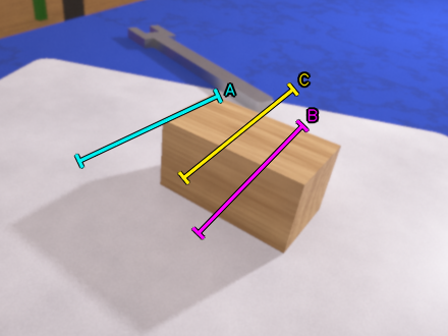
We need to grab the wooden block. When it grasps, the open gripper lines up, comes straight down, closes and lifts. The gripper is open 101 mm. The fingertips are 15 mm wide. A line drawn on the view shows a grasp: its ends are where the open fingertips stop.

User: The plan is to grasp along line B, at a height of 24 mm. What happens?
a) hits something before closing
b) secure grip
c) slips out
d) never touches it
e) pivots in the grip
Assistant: b
